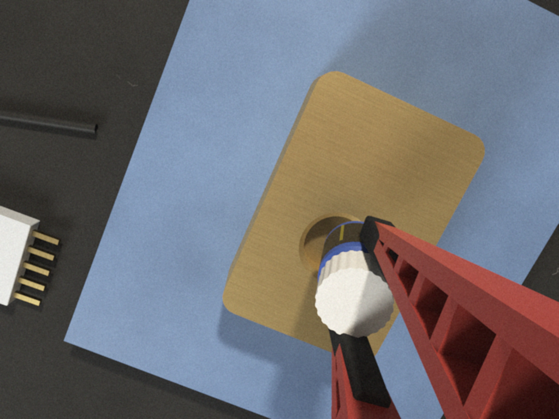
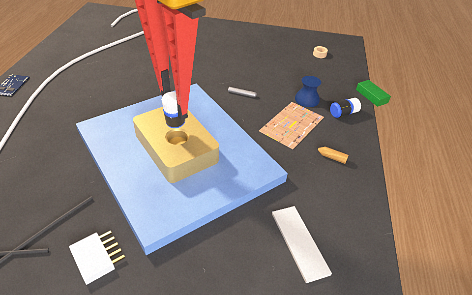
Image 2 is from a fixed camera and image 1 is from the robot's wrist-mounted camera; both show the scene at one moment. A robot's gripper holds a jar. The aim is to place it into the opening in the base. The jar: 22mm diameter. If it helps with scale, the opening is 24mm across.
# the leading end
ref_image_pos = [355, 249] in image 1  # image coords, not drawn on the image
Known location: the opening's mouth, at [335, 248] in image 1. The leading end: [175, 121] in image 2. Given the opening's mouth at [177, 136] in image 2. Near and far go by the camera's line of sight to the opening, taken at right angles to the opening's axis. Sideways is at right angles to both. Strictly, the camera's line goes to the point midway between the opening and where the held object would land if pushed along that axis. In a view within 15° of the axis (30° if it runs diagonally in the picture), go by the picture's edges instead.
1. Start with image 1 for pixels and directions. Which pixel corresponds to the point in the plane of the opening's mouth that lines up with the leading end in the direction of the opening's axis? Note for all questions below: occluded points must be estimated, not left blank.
[348, 235]
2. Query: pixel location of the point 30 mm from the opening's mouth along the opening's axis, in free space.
[348, 277]
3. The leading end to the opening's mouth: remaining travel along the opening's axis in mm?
16.2 mm
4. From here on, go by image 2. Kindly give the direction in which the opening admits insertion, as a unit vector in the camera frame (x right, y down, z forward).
[-0.04, 0.72, 0.69]
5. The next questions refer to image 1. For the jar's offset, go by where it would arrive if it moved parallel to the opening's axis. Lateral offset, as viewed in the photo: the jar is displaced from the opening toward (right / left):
Right
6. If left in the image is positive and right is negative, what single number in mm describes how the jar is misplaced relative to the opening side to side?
-6.3 mm
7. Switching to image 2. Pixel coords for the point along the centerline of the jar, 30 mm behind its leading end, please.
[172, 104]
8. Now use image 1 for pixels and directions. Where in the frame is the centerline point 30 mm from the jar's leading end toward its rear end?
[354, 289]
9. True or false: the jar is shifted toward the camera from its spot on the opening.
True
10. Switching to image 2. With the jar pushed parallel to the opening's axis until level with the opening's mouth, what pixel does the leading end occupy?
[176, 132]
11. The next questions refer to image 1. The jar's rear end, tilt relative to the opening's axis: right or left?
Left
